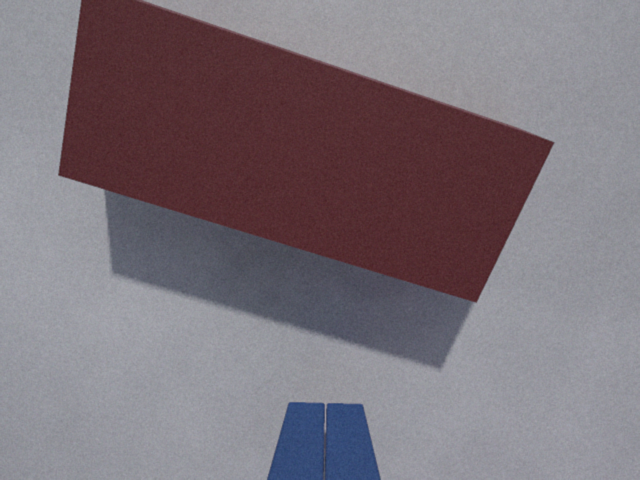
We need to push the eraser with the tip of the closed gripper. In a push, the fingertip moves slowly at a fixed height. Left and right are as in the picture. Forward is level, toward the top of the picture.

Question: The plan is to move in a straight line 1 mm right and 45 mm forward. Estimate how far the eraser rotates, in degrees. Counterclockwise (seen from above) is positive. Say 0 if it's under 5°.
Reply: 18

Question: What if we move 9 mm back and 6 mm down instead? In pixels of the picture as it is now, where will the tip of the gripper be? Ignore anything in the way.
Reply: (325, 446)

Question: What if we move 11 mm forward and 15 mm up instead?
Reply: (323, 442)
